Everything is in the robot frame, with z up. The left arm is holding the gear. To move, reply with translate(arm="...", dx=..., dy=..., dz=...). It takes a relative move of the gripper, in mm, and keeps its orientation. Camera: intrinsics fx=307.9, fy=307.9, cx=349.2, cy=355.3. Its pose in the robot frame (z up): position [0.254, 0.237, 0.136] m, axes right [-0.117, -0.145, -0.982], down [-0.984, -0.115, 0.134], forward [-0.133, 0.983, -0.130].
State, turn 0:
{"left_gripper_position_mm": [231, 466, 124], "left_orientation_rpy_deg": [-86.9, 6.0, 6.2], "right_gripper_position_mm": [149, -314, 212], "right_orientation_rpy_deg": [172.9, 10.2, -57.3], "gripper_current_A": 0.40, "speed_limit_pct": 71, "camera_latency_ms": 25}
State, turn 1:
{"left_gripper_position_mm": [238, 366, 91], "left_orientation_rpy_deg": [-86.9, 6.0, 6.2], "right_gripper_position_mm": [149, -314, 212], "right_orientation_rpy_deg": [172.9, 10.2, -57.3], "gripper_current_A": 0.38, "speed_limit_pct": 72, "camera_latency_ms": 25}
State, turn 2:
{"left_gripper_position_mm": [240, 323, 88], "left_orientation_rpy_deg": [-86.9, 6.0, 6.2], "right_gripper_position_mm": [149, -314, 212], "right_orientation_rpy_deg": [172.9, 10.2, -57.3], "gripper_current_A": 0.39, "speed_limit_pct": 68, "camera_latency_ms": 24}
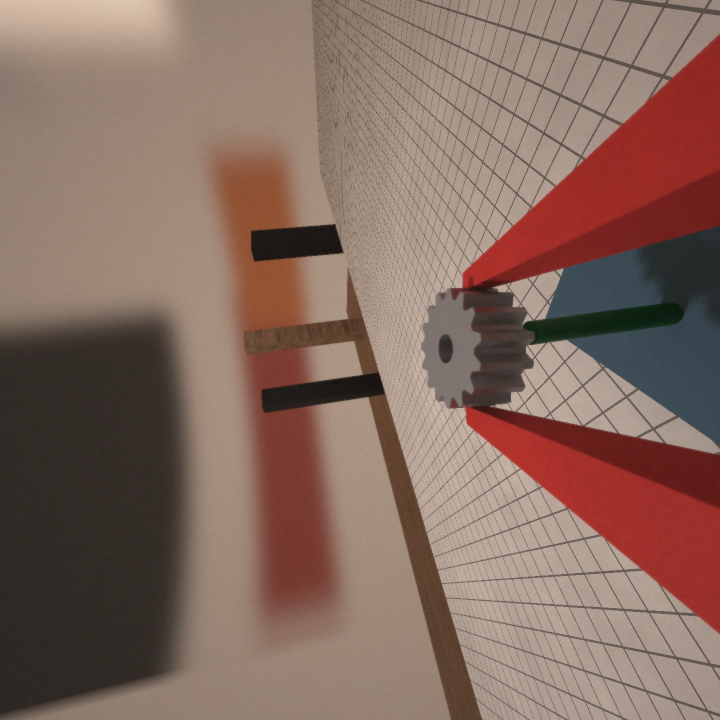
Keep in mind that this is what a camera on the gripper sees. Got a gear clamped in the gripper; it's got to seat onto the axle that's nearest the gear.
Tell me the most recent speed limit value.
68%

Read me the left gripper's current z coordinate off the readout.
88 mm

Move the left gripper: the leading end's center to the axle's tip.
translate(arm="left", dx=3, dy=1, dz=-14)
